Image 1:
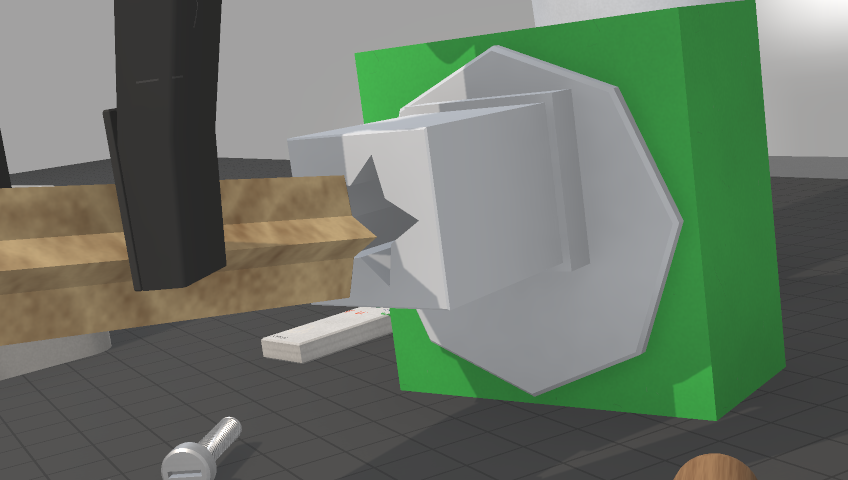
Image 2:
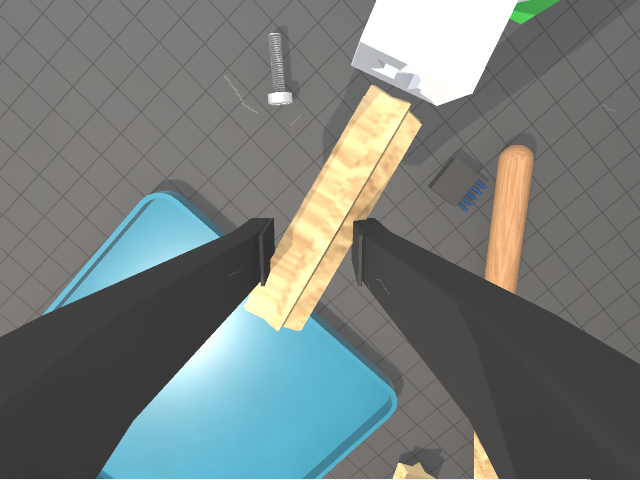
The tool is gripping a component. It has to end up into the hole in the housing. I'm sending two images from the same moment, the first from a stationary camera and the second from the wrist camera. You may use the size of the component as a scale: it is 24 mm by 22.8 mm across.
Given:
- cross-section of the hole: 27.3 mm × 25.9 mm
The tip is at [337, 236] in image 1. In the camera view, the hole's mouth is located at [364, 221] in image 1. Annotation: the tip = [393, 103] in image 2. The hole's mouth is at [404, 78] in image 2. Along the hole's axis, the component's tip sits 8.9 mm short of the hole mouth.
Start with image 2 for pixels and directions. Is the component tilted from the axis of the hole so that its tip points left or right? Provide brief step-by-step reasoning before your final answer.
Tip at [393, 103]
50 mm back along its center line: [322, 226]
If it were straight, that would be at [335, 230]
The difference has a component of 13.9 px left
At about 2.72 px/mm, that's 13.9 / 2.72 = 5.1 mm
Its tail end leans asin(5.1 / 50) = 6° that way, so its tip points right
So: right
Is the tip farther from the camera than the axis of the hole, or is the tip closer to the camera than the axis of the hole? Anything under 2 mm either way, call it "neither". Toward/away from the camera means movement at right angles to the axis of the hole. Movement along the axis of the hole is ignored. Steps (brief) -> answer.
Image 2: tip at [393, 103], hole at [404, 78]
Image 1: tip at [337, 236], hole at [364, 221]
Let g be the gap along the axis, d the offset away from image 2's camera, and s the offset to the right in image 2
s ≈ 0.2 mm
In image 2 it looks 8.9 mm out along the axis: 0.98 g + 0.22 d = 8.9
In image 1 it looks 1.3 mm across the axis (down is positive): 1.0 d + 0.08 s = 1.3
Solving: g = 8.8 mm, d = 1.3 mm
So: neither
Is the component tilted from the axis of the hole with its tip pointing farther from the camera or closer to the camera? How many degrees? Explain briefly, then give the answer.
If it were straight, the component would be seen about 81° from end-on
It's seen about 72° from end-on
Its tail end leans 81 - 72 = 9° closer to the camera, so its tip points farther from the camera
So: farther, 9°
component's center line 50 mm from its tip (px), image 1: [110, 255]
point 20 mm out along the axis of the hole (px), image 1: [296, 241]
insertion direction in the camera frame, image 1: [0.61, -0.20, 0.77]
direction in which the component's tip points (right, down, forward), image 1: [0.71, -0.07, 0.70]
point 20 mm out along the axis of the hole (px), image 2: [379, 133]
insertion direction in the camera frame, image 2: [0.40, -0.90, -0.19]
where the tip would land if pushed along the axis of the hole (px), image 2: [404, 79]
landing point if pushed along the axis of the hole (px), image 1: [366, 227]
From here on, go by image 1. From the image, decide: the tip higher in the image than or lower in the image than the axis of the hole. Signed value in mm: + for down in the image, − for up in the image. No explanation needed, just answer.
1.3
